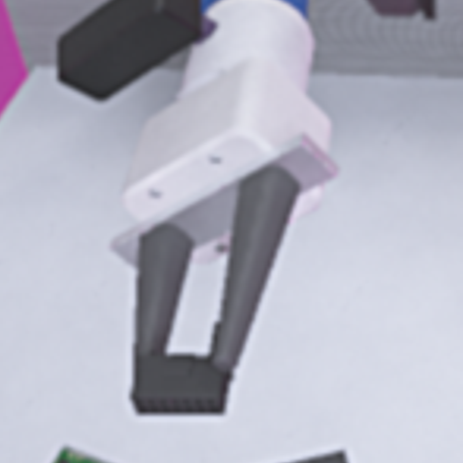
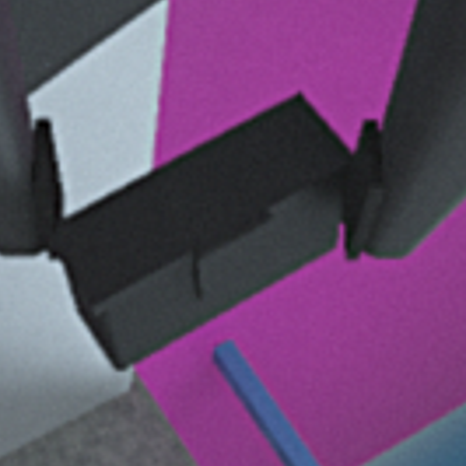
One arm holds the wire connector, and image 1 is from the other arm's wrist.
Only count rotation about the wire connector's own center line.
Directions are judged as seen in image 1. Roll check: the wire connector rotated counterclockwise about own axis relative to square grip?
no
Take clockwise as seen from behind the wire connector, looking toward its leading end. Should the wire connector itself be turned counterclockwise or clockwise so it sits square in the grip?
clockwise
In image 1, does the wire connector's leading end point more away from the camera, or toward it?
toward
